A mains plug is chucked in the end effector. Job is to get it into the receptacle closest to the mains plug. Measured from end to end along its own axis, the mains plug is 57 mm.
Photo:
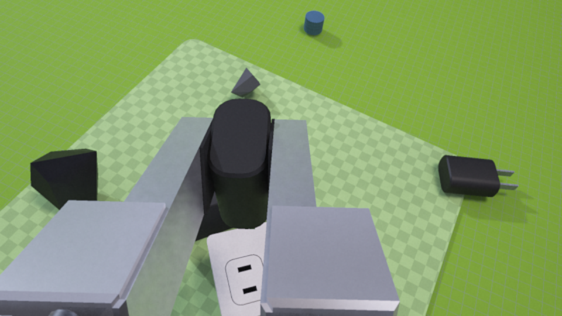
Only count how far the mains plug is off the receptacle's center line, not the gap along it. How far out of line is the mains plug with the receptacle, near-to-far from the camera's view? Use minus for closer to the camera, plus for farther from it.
+3 mm

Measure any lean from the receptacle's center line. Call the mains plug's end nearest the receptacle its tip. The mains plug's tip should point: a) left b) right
a

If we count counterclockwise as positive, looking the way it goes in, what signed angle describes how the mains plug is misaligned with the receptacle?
-18.0°

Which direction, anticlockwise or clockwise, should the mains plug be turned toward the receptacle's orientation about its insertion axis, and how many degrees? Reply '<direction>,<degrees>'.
anticlockwise,18.0
